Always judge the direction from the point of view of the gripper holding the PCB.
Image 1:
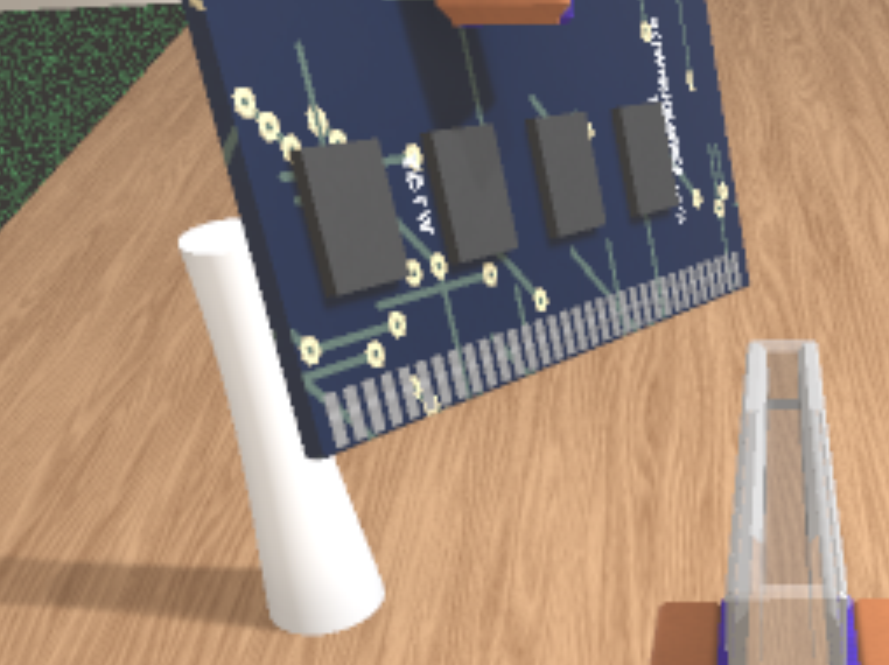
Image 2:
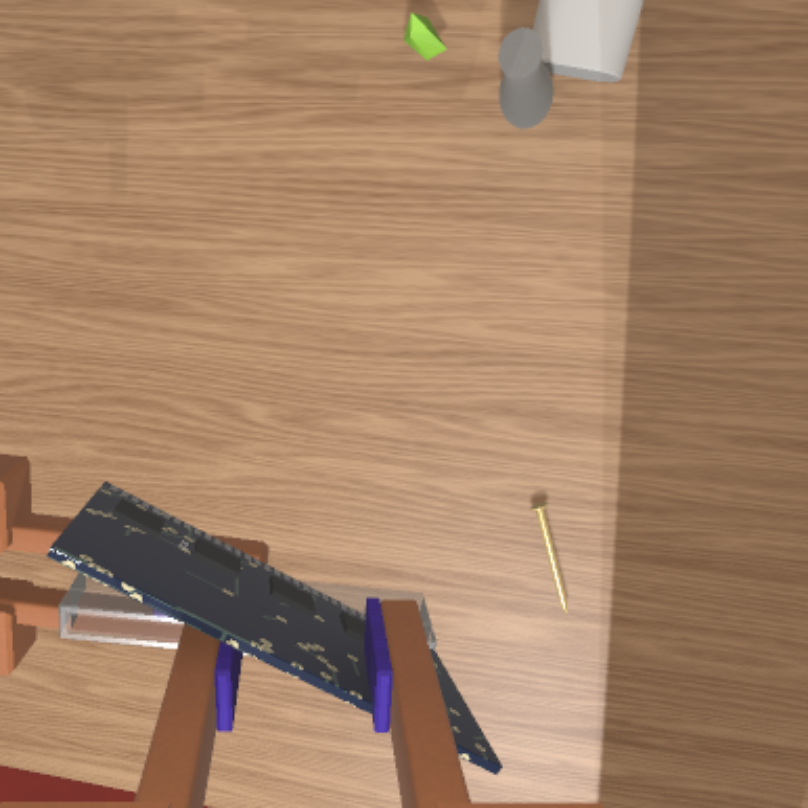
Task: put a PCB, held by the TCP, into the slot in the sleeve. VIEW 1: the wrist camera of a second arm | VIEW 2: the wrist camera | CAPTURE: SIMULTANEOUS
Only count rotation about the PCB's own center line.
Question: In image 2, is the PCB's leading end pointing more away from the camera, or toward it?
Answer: Away
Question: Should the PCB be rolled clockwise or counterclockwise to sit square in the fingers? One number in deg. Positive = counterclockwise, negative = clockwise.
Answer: 29
